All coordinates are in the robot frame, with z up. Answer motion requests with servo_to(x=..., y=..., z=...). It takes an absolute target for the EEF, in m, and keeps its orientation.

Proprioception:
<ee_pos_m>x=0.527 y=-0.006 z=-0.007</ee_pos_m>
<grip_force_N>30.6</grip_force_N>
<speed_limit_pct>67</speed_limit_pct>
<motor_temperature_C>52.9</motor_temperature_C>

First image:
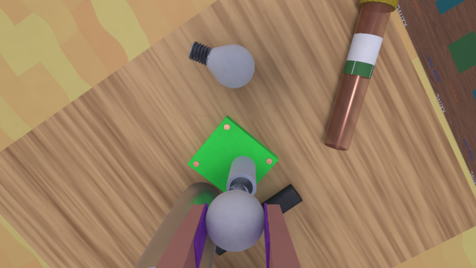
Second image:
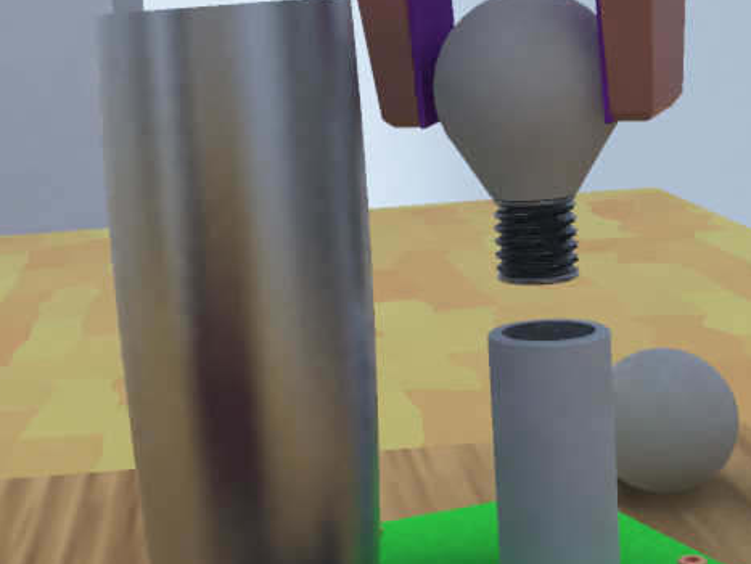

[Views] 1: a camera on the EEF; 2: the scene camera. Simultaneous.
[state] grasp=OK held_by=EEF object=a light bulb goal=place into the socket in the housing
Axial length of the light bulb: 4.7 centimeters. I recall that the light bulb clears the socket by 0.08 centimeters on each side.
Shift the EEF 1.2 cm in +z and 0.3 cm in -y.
servo_to(x=0.527, y=-0.009, z=0.005)
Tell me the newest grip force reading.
30.6 N
